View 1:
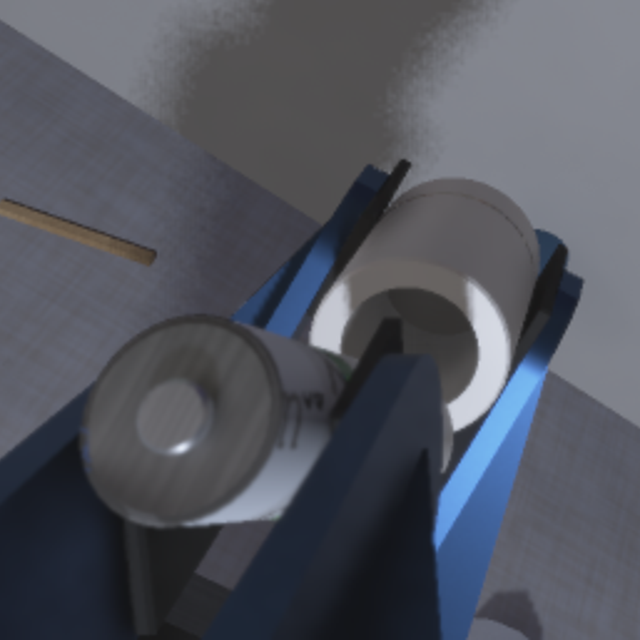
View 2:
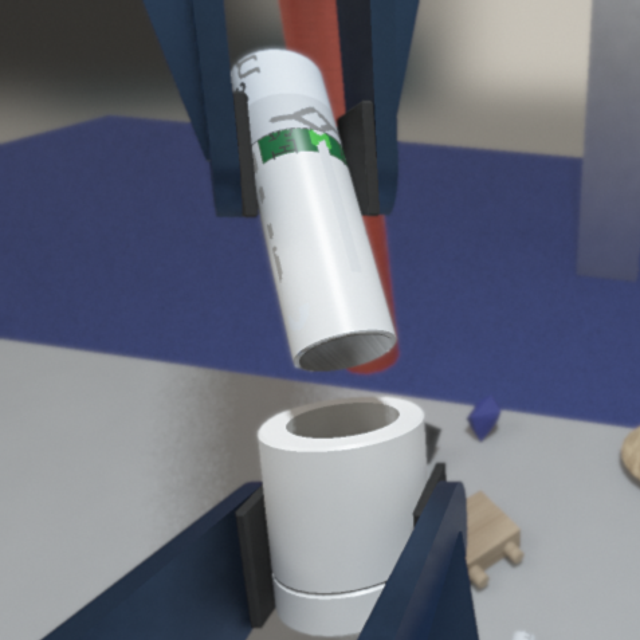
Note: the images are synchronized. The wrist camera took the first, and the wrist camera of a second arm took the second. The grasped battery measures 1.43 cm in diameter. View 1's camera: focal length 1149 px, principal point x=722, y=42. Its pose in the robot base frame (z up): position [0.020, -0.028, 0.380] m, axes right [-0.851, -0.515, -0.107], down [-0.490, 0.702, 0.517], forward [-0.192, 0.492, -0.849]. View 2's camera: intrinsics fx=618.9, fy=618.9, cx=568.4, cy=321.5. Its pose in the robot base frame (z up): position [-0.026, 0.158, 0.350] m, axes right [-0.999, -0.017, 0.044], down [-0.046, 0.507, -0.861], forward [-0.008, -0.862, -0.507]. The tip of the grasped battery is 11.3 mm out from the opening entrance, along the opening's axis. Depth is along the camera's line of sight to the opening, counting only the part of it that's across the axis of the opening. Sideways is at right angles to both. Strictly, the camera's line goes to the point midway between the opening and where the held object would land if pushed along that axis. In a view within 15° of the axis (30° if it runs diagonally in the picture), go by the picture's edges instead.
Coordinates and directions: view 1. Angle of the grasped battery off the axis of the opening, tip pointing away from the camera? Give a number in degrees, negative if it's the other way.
30
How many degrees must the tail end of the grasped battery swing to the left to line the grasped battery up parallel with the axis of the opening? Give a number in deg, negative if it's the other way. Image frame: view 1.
-17
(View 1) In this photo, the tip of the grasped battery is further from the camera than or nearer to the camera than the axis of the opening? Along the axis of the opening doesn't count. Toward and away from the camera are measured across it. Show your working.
View 1: tip at x=390, y=440, opening at x=409, y=351
View 2: tip at x=347, y=353, opening at x=344, y=419
Let g be the gap along the axis, d the offset away from view 1's camera, and s the offset to the right in view 1
s ≈ 2.3 mm
In view 1 it looks 9.4 mm out along the axis: 0.5 g + 0.86 d - 0.01 s = 9.4
In view 2 it looks 9.2 mm out along the axis: 0.95 g - 0.3 d - 0.08 s = 9.2
Solving: g = 11.3 mm, d = 4.4 mm
=> Further
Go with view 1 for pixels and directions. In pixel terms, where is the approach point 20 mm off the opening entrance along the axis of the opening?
x=364, y=445
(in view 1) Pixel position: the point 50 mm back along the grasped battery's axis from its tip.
x=179, y=416
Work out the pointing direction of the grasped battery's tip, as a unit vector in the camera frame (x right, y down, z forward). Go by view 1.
[0.03, 0.36, 0.93]
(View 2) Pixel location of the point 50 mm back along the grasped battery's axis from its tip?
x=277, y=81
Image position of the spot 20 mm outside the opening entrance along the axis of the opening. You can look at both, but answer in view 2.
x=334, y=289
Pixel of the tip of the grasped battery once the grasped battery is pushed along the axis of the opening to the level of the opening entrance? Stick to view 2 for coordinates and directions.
x=352, y=428
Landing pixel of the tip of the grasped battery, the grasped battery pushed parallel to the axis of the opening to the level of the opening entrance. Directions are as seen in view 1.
x=413, y=388
